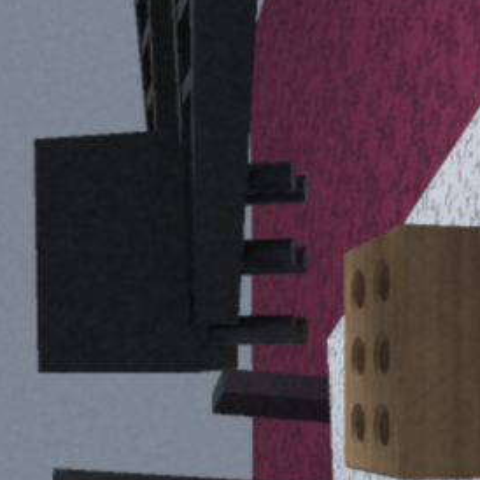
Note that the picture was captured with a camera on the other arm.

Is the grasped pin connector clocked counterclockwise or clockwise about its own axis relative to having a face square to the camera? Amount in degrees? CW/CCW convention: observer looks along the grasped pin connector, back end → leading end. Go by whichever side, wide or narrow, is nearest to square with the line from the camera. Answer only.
counterclockwise, 6°
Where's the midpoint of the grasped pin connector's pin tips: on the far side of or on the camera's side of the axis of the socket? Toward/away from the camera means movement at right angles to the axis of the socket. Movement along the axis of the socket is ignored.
camera's side
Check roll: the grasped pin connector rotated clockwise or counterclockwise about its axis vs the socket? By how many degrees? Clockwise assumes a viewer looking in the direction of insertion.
clockwise, 3°
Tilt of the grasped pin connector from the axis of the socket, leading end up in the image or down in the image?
up
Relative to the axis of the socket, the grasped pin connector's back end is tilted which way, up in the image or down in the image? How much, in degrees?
down, 2°
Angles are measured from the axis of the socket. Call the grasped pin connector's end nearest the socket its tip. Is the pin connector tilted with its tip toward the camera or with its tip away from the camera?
It's tilted 25° with its tip toward the camera.
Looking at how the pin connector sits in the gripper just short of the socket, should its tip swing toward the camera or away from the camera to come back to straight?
Its tip should swing 25° away from the camera.
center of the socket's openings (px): [369, 356]
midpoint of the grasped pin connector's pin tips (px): [300, 256]
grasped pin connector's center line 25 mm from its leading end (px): [87, 263]
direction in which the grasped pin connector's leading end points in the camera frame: [0.97, 0.01, -0.25]
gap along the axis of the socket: 9.3 mm
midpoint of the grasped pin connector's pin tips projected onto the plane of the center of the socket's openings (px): [381, 259]
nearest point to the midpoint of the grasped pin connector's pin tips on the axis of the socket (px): [291, 355]
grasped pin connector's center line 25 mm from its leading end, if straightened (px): [67, 249]
